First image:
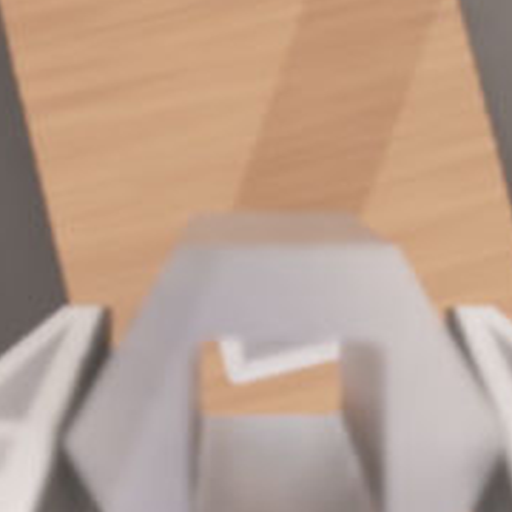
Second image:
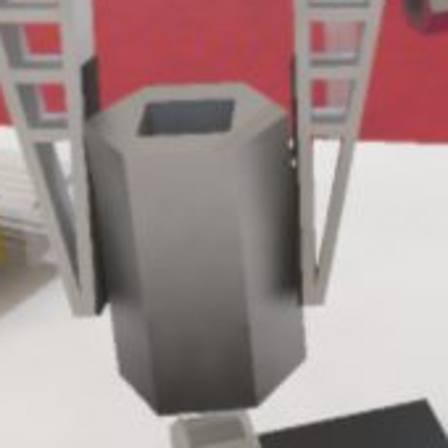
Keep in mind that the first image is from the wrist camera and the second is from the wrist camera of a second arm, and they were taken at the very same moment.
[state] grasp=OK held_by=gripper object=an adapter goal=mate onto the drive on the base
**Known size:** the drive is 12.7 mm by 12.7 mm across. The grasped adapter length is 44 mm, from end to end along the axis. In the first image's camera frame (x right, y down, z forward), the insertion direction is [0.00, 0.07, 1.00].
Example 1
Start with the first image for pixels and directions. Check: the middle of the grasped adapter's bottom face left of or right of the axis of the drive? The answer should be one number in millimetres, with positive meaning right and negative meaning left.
-0.5

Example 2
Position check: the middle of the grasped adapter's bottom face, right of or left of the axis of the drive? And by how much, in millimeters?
Left, 0.5 mm

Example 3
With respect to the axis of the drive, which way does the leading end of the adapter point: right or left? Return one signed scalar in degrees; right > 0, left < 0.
-2

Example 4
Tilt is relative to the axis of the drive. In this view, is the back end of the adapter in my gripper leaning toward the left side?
No

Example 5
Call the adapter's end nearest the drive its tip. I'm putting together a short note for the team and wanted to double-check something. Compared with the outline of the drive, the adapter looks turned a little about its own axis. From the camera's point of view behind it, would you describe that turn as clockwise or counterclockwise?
Clockwise

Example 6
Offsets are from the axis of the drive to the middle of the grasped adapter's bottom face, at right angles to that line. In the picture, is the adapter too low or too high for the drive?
It's too low in the picture.

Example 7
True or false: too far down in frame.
True
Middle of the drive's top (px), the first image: [275, 311]
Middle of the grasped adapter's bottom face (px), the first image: [270, 345]
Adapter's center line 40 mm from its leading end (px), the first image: [285, 427]
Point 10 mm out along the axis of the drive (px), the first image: [275, 323]
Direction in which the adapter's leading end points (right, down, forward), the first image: [-0.03, 0.06, 1.00]
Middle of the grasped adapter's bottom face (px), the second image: [214, 367]
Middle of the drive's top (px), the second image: [214, 427]
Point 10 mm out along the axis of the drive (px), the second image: [210, 376]
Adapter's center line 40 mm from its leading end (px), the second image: [190, 143]
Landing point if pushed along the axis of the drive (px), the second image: [218, 420]
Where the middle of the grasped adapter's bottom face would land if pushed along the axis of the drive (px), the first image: [270, 331]
